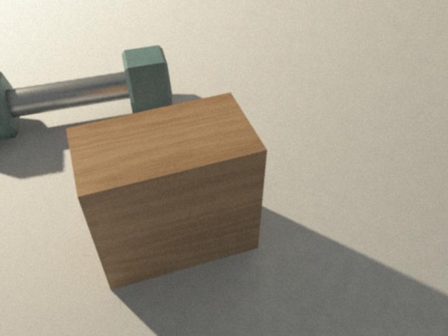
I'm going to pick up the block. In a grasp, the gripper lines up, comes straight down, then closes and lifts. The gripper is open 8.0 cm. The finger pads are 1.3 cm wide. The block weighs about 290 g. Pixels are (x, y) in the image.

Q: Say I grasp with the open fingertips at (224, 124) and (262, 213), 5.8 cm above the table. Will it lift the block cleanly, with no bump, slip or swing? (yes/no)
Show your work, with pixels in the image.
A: Way in: clear.
The fingers overlap it by 3.0 cm from their tips.
Width at the pads: 5.5 cm
Once gripped, the pads press on it head-on.
Weight: about 290 g
Center of mass: (169, 192), 4.8 cm horizontally from the middle of where it's gripped
The pads can hold that.
Answer: yes
